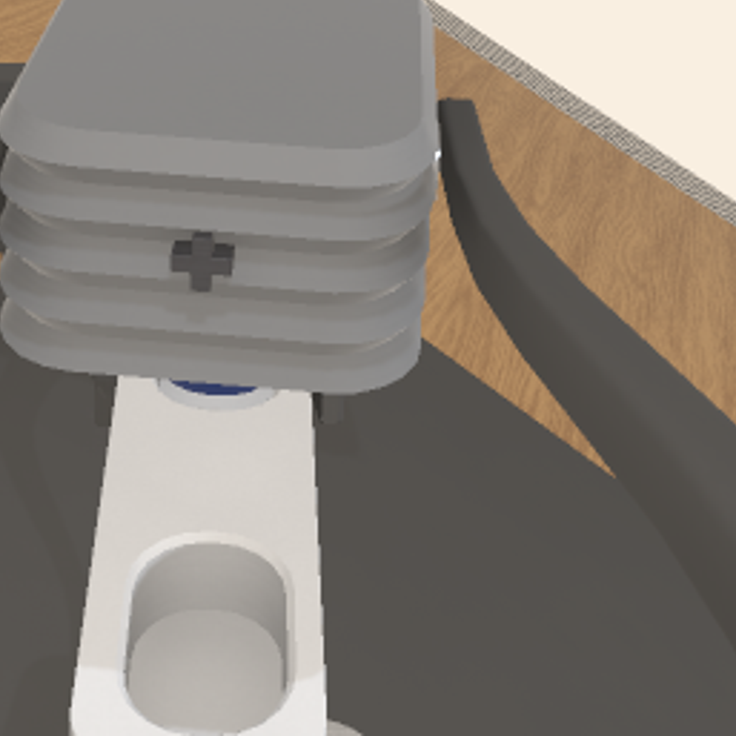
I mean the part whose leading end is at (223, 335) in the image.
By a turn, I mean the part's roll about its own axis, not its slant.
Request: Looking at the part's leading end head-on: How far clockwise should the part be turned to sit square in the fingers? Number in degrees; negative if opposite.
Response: 4.9
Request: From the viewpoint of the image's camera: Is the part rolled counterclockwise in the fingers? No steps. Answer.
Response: no
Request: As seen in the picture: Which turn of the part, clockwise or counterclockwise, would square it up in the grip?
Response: counterclockwise
